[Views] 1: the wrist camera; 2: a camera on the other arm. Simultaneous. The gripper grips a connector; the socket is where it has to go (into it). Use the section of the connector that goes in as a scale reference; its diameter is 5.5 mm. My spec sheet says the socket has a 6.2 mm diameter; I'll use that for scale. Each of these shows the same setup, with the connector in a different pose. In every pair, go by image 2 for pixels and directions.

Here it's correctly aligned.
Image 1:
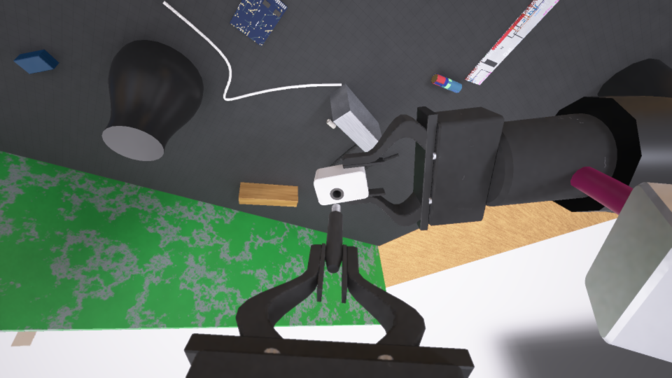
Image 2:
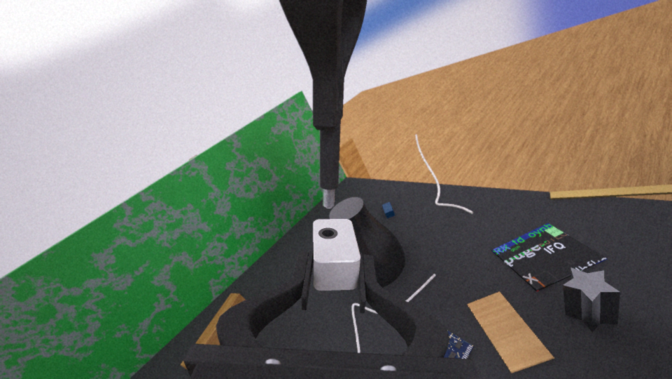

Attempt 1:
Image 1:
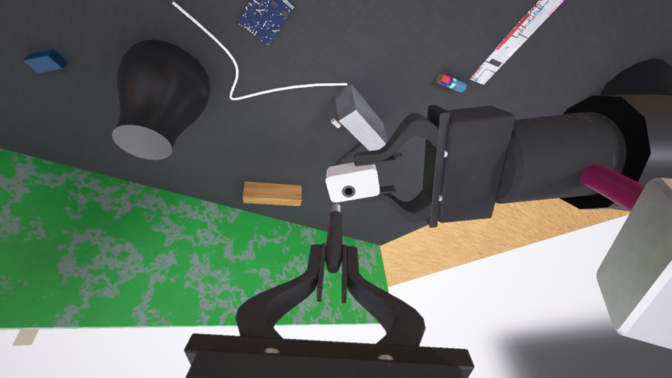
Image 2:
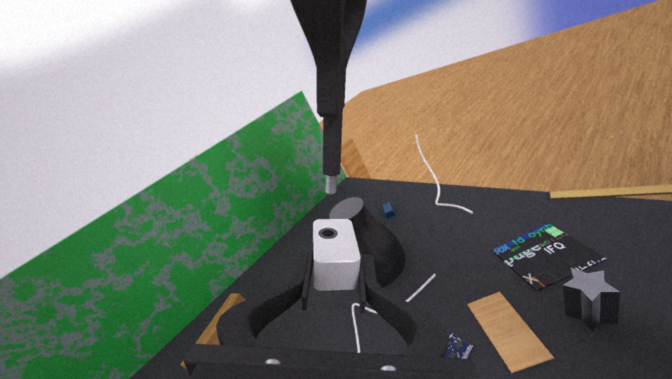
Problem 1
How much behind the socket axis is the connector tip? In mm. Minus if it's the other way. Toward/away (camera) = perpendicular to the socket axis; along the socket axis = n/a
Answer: +8.1
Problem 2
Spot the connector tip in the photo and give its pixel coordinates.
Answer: [330, 192]

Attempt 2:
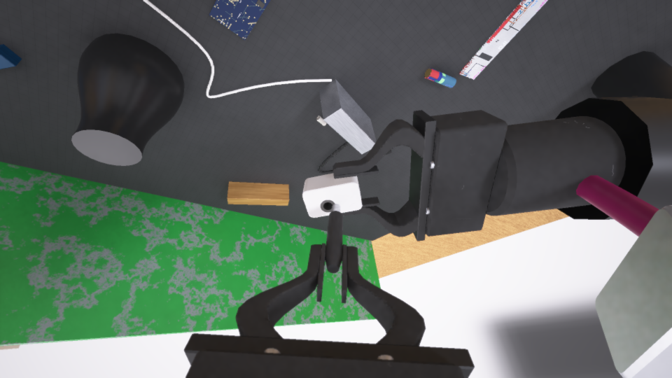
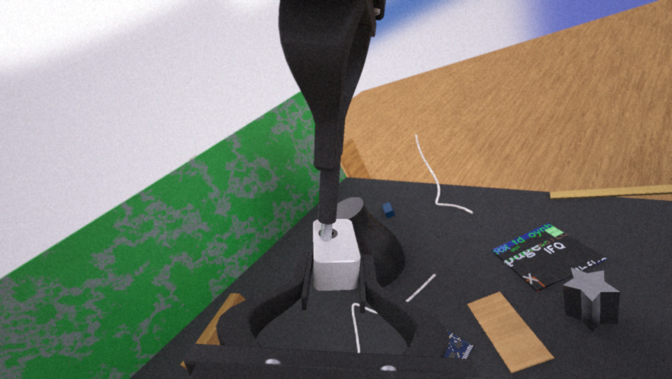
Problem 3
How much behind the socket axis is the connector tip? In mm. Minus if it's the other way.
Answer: -5.3
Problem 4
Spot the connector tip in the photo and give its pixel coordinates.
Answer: [325, 239]

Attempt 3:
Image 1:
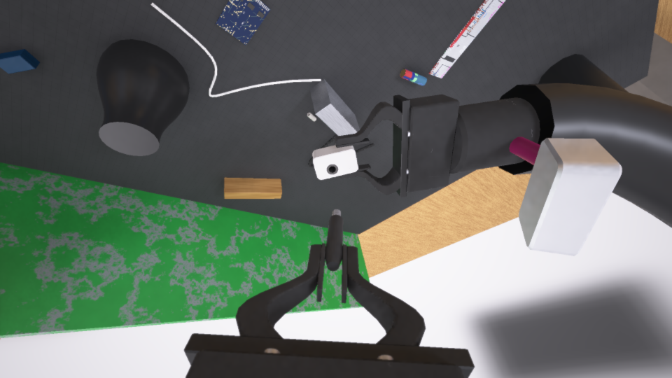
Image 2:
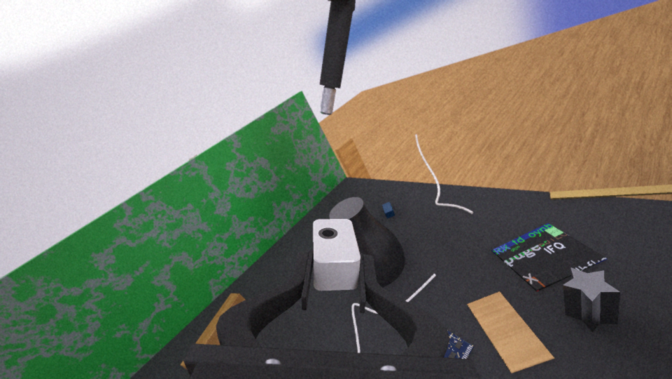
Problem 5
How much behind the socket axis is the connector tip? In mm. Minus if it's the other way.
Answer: +1.7
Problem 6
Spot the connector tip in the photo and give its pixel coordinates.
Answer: [325, 114]

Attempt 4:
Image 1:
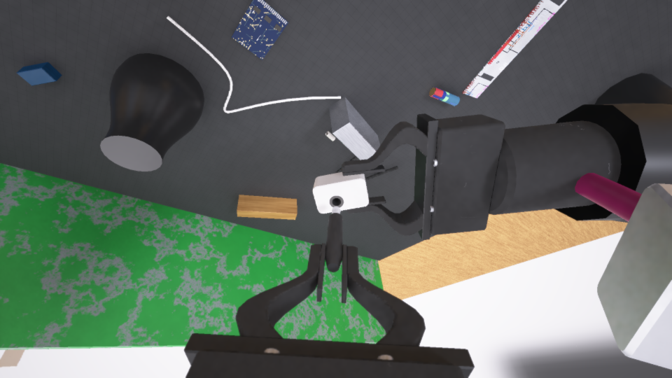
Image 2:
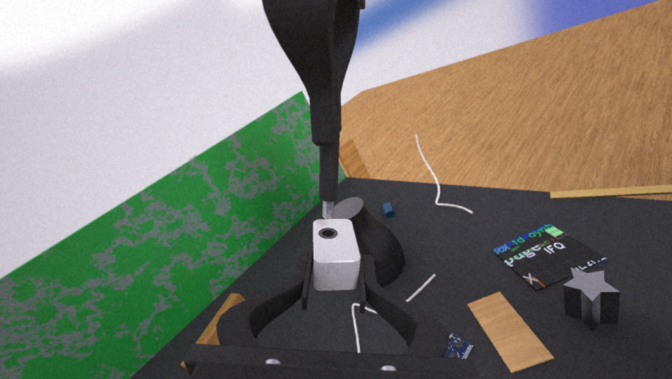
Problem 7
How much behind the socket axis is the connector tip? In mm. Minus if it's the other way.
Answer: 0.0
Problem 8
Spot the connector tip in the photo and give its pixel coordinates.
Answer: [327, 217]
